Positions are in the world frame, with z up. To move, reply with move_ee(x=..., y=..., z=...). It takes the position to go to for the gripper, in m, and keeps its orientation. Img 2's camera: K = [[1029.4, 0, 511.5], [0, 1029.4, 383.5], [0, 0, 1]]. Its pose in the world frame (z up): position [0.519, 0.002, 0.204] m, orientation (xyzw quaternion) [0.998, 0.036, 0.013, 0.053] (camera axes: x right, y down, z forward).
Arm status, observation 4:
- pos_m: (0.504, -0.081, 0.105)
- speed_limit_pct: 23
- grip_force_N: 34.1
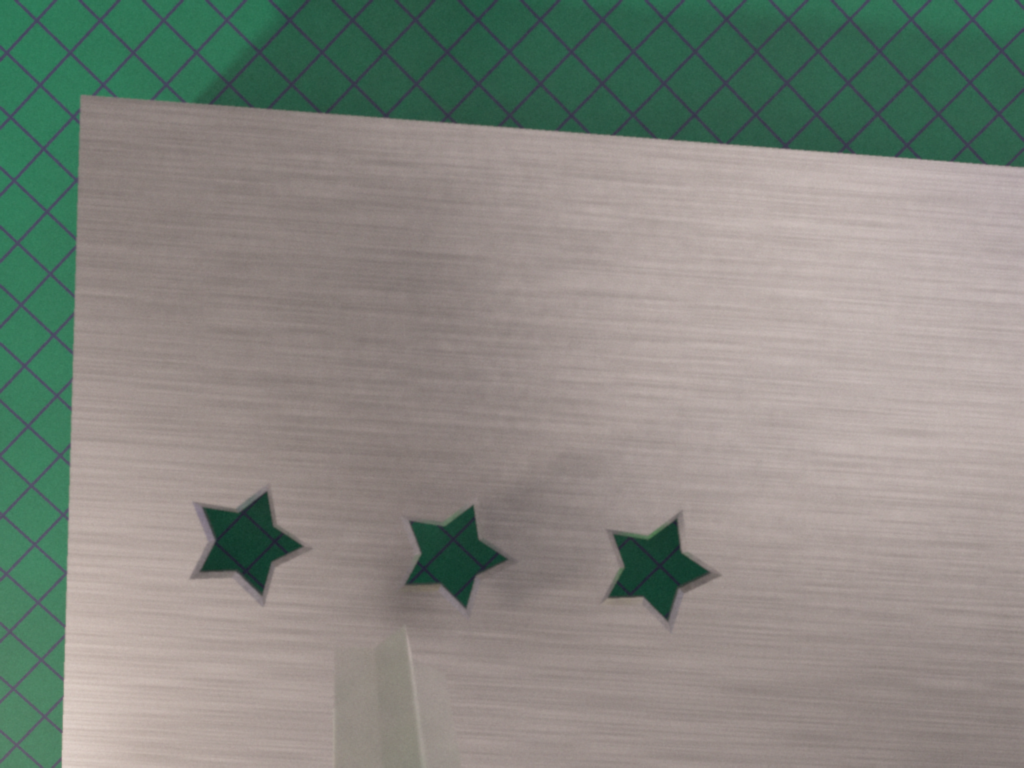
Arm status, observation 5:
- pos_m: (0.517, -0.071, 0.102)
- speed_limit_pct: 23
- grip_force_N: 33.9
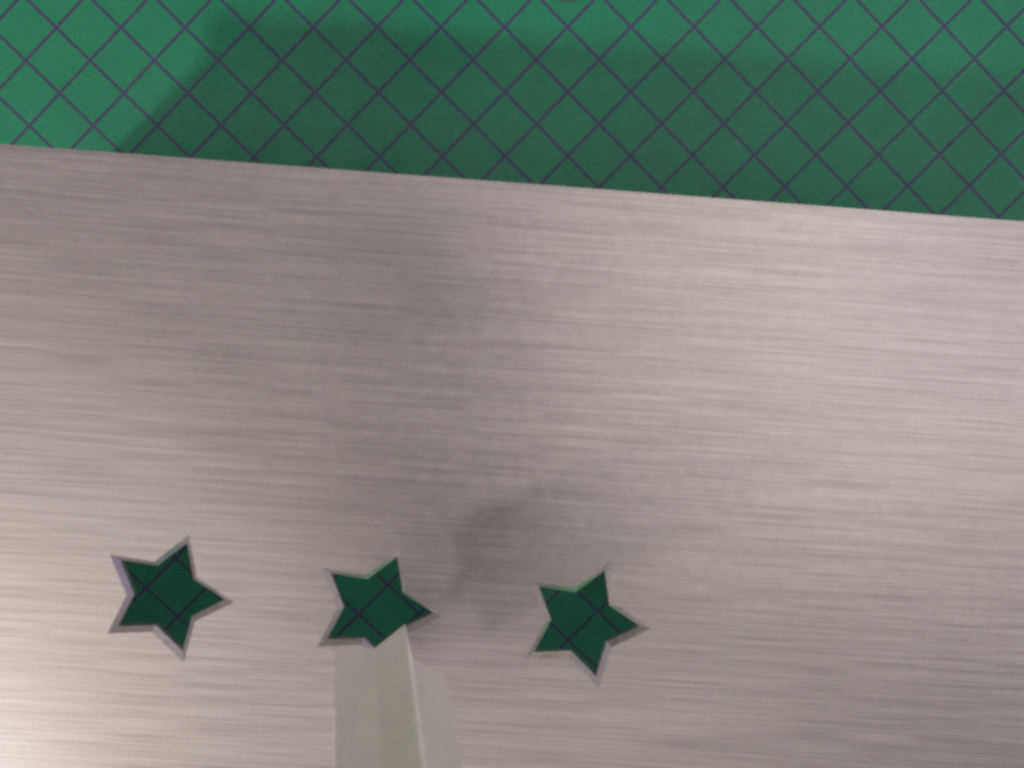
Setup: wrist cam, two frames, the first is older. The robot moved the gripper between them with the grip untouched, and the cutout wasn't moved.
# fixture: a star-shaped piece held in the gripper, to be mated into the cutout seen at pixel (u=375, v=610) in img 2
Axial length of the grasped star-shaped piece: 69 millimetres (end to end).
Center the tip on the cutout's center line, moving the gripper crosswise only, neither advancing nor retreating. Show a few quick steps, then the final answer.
Now at (0.517, -0.071, 0.102)
Move by (-0.003, 0.005, 0.000)
x: 0.517 - 0.003 = 0.514
y: -0.071 + 0.005 = -0.066
z: 0.102 + 0.000 = 0.102
Answer: move_ee(x=0.514, y=-0.066, z=0.102)

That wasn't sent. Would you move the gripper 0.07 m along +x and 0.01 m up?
move_ee(x=0.587, y=-0.071, z=0.112)

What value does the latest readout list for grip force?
33.9 N
